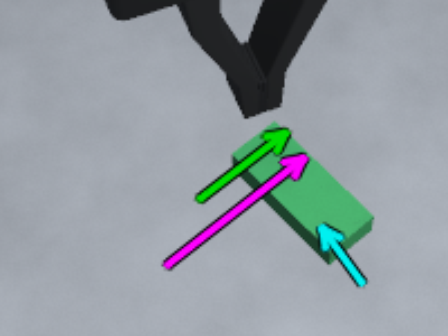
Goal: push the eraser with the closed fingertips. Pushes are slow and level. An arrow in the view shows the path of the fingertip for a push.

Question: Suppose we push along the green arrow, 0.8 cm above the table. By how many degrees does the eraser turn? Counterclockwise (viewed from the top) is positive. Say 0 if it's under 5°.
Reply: -50
